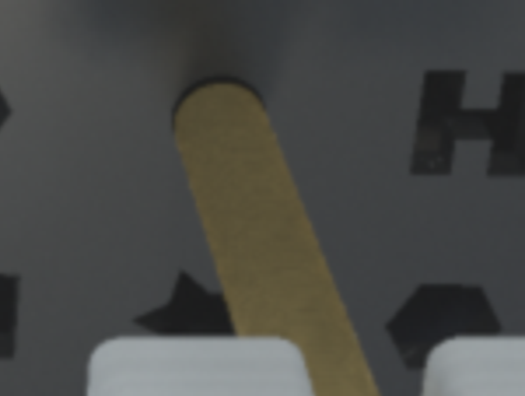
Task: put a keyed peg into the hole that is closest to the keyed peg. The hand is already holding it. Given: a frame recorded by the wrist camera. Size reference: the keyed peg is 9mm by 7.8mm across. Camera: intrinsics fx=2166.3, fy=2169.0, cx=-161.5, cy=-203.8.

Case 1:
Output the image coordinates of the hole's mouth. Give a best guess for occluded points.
(218,117)

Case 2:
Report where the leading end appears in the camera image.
(220,125)

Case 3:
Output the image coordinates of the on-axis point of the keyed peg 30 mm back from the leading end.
(292,328)

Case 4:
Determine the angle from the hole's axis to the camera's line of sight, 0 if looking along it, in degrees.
32°

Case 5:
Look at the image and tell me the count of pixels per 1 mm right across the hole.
11.9

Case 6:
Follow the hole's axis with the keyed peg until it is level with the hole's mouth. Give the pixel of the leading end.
(217,116)

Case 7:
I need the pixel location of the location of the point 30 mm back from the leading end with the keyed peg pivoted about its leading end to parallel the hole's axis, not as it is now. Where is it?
(290,341)

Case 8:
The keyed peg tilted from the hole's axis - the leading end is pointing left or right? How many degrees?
Left, 1°

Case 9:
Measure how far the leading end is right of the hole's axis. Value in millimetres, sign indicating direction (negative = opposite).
-0.1

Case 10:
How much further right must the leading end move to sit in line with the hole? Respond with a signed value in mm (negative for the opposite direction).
0.1

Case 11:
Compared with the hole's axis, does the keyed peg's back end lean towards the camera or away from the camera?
Towards

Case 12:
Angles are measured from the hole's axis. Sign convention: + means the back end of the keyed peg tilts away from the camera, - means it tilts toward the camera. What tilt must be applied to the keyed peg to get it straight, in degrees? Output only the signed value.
+2

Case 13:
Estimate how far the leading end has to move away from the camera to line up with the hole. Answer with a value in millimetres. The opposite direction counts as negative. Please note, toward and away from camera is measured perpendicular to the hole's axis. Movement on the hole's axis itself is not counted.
0.1
